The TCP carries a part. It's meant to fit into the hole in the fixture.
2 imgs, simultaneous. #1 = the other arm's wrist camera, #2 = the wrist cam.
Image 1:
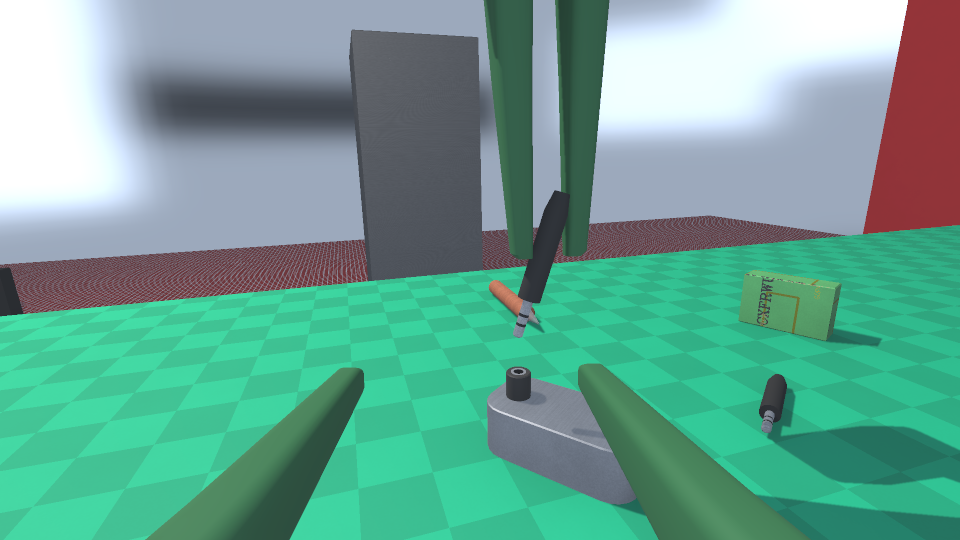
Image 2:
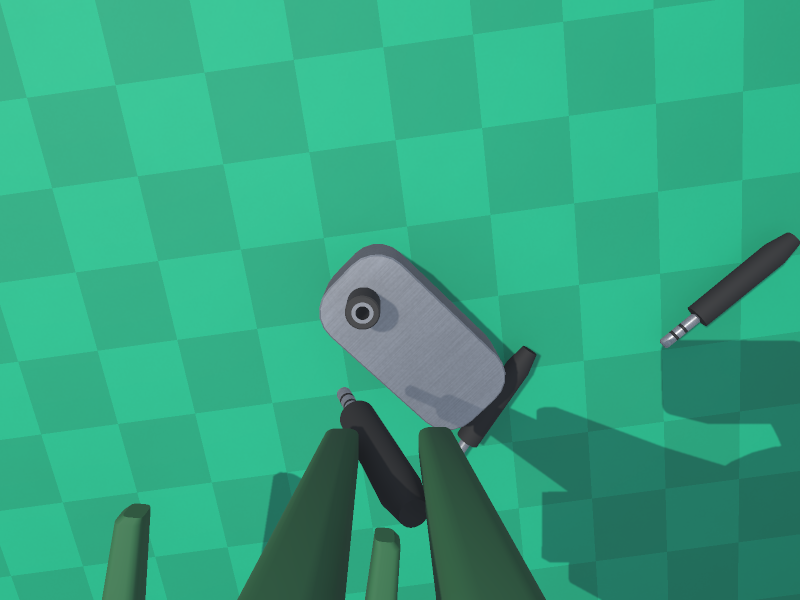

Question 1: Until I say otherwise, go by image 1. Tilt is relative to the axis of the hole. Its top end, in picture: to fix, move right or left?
left
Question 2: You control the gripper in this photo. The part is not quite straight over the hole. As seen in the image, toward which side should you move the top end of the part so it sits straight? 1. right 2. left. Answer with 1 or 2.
2
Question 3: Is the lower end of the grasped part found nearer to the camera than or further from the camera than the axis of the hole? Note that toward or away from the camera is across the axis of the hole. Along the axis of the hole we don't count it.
nearer
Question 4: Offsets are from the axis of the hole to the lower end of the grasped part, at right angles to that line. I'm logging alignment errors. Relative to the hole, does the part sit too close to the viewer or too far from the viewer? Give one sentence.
It sits too close to the viewer.
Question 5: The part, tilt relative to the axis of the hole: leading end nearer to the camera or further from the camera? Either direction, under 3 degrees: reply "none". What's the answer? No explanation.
nearer
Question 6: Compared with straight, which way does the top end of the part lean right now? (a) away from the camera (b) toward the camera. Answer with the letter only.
a
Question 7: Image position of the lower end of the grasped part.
(517, 336)
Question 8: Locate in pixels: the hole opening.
(518, 371)
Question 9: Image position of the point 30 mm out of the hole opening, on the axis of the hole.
(518, 298)
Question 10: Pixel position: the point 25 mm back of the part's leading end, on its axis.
(538, 268)
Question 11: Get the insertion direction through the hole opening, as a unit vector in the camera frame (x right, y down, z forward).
[0.02, 0.97, 0.24]
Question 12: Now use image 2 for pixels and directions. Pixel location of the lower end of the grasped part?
(343, 392)
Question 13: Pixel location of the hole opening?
(362, 313)
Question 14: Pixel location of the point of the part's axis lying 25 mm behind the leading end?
(370, 439)
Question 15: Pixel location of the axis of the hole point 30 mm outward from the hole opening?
(357, 349)
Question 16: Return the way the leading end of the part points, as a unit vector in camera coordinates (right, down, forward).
[-0.31, -0.24, 0.92]
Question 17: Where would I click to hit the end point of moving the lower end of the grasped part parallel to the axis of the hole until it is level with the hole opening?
(348, 362)
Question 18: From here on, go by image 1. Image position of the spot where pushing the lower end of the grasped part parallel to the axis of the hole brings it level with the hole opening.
(517, 390)
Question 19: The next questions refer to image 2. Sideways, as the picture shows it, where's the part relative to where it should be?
Too far left
